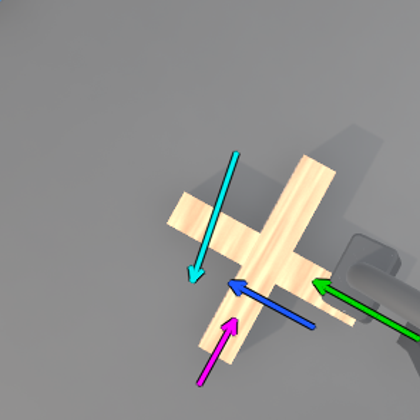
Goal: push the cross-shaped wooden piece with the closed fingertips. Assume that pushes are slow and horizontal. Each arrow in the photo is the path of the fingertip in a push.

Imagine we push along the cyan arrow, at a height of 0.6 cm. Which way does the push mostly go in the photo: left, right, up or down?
down

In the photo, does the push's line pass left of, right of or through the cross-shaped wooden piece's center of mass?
Left of it

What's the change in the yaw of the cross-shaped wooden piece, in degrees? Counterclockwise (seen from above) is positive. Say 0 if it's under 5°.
41
